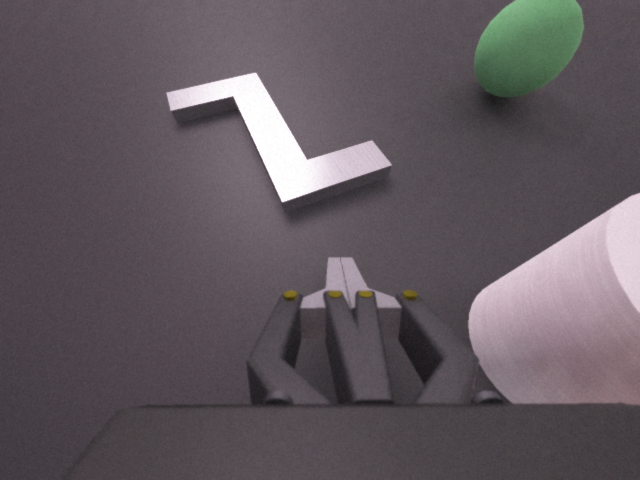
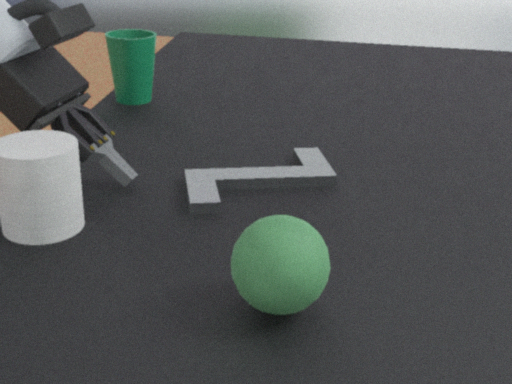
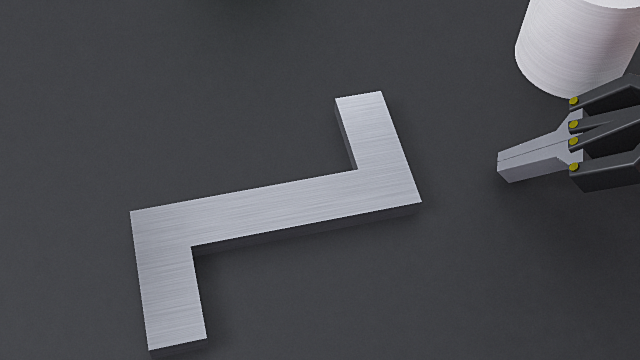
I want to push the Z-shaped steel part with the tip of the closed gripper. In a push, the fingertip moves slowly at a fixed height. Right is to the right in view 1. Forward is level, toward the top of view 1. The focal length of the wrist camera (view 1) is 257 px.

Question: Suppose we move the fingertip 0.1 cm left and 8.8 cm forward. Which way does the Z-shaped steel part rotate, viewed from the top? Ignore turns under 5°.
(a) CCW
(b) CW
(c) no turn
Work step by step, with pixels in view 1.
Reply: The push goes from (340, 268) to (334, 150).
In view 1, it goes mostly up.
The center of mass is at (267, 131).
The push's line passes right of the center of mass.
Pushing up, right of the center of mass, turns it counterclockwise.
Answer: a

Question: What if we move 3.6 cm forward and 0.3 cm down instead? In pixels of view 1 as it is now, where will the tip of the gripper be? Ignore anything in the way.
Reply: (337, 215)

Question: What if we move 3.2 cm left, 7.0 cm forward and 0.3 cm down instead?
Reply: (286, 172)
